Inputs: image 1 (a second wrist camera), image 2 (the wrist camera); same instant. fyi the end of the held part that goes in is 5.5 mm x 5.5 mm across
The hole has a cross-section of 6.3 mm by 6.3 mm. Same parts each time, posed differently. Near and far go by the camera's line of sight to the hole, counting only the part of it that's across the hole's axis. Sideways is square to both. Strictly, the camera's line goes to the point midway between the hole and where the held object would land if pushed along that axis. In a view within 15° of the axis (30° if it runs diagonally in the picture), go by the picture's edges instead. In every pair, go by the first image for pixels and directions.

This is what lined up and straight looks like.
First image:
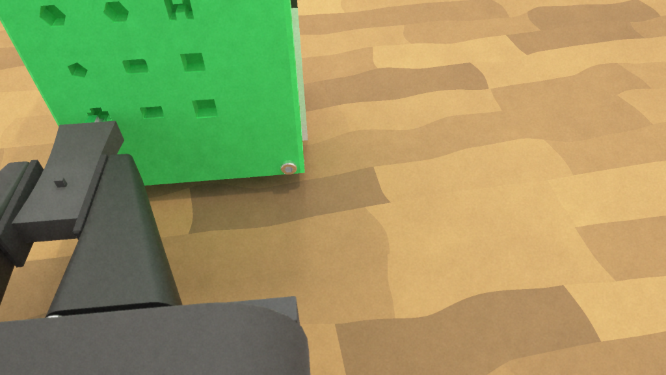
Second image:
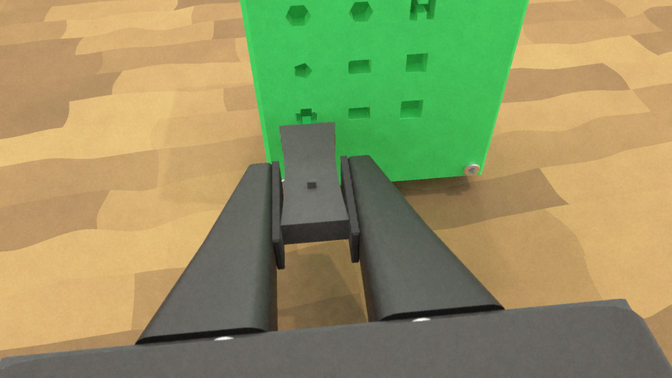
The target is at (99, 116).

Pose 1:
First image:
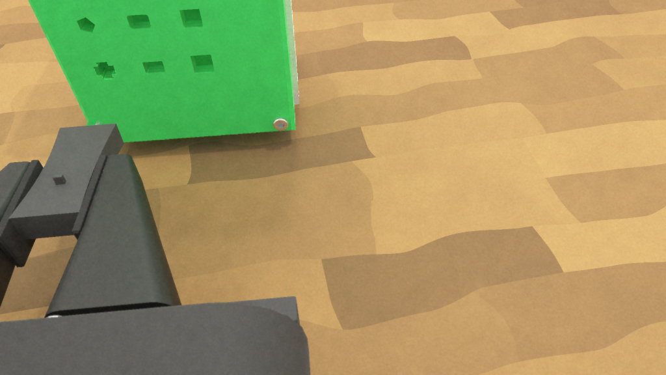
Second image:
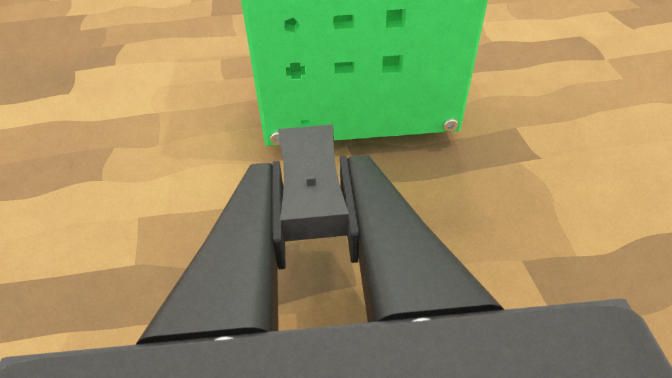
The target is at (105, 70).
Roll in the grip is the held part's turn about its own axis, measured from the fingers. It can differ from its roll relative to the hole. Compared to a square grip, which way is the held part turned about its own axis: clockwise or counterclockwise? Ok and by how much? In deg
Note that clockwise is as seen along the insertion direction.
0.0 degrees
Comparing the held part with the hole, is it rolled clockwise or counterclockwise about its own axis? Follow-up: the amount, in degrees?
0.0 degrees
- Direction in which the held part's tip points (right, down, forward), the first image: [-0.10, -0.66, 0.74]
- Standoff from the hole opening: 24.7 mm

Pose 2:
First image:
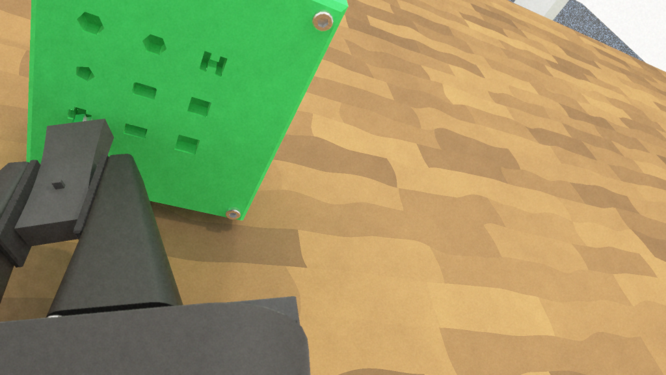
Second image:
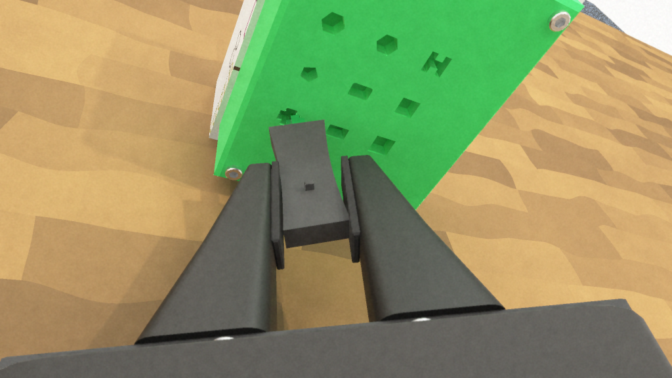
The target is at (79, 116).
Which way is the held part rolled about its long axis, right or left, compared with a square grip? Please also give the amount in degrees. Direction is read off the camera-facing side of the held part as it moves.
Right, 0.1 degrees
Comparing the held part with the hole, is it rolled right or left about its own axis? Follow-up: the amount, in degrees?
Left, 26.2 degrees
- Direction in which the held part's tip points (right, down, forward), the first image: [-0.18, -0.73, 0.65]
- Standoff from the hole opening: 2.4 mm

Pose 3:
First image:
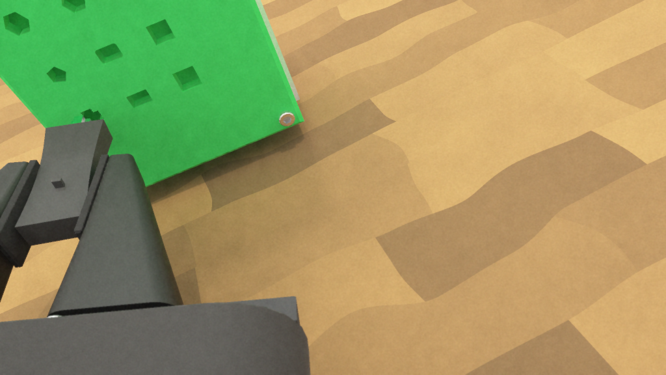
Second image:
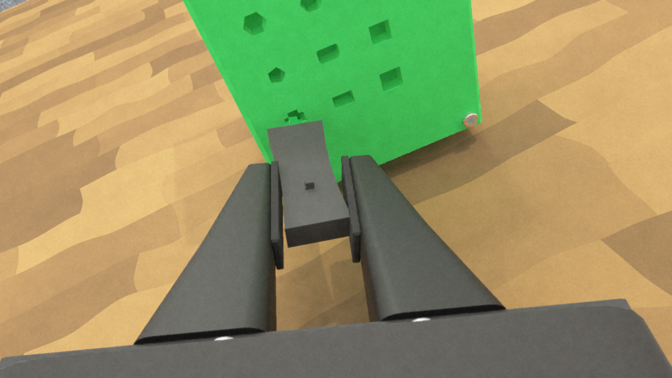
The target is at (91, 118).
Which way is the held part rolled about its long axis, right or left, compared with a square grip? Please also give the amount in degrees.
Left, 0.8 degrees
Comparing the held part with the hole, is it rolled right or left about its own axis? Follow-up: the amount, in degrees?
Right, 13.1 degrees
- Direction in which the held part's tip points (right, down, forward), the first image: [-0.21, -0.71, 0.67]
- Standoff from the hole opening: 4.9 mm

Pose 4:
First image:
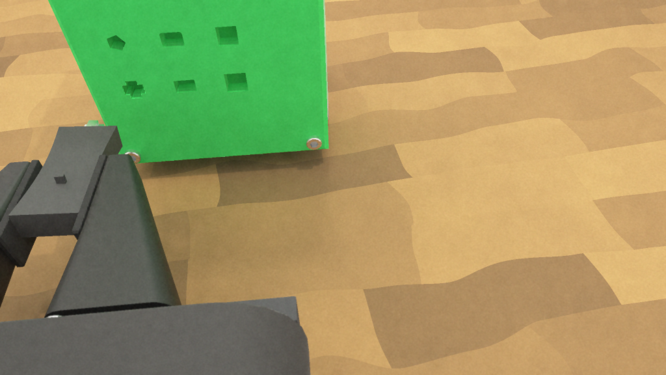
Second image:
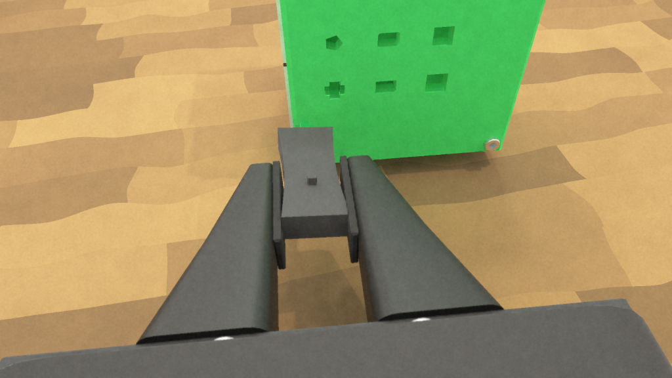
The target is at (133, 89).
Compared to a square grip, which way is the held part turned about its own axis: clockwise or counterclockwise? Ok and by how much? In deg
Clockwise, 4.6 degrees
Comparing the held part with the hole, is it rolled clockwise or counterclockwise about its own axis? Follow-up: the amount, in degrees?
Clockwise, 4.7 degrees
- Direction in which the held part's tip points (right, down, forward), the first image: [-0.11, -0.65, 0.75]
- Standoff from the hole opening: 12.1 mm
